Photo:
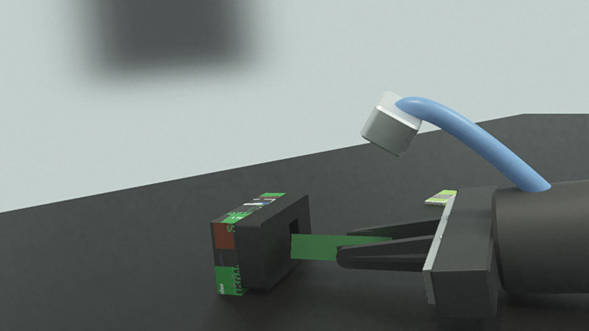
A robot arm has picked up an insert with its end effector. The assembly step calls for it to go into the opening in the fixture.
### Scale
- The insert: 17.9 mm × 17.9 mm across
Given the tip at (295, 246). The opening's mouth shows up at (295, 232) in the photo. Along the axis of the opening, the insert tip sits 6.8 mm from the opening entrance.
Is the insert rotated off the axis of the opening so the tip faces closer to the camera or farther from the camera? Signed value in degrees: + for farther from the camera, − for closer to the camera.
0
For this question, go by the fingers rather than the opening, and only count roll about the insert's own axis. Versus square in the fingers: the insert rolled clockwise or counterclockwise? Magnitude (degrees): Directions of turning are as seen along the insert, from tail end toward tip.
25° clockwise
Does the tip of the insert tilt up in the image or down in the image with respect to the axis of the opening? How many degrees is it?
0°
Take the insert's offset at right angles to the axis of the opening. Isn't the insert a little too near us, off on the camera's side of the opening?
Yes
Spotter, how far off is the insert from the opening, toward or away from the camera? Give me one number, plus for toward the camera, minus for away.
+13.9 mm
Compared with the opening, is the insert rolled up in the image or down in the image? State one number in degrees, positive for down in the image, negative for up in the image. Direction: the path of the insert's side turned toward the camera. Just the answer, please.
-18
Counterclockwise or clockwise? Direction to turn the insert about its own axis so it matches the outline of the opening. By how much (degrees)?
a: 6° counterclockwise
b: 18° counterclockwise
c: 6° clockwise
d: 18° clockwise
b
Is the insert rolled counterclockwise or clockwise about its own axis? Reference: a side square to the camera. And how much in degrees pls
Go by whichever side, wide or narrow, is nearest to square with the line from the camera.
1° counterclockwise
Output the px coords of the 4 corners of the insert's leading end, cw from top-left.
(291, 233), (300, 234), (299, 258), (290, 258)
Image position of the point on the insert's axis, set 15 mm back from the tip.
(314, 247)
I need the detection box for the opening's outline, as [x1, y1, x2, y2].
[289, 218, 300, 247]
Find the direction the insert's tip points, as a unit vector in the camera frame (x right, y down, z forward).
[-0.92, 0.02, 0.39]
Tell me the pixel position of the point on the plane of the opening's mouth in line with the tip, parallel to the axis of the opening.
(287, 245)
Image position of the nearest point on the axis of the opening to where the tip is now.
(303, 233)
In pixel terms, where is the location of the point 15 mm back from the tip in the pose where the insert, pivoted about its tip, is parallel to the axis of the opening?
(314, 247)
